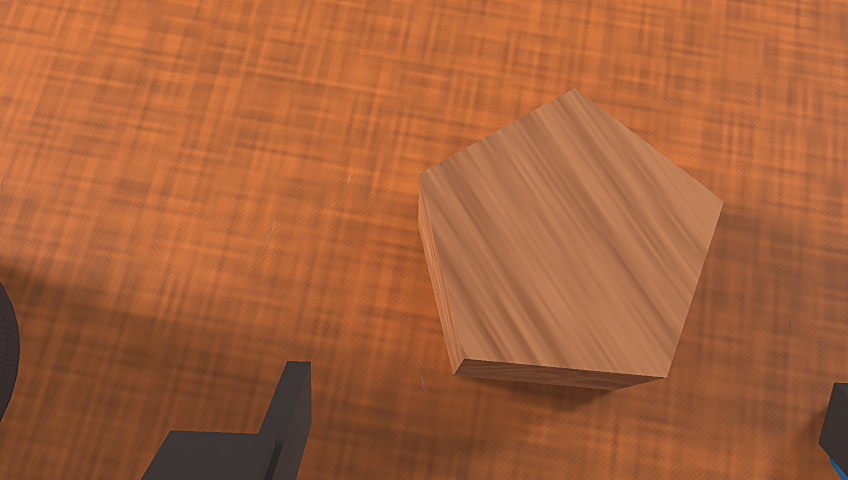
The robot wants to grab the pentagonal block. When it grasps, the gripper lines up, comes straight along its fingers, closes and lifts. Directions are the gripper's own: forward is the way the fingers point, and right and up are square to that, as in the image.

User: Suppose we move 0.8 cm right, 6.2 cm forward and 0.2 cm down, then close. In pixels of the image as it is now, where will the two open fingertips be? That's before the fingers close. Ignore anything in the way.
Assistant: (380, 271) and (722, 285)

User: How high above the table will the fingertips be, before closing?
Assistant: 3.2 cm

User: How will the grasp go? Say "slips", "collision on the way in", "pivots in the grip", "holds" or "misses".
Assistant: holds
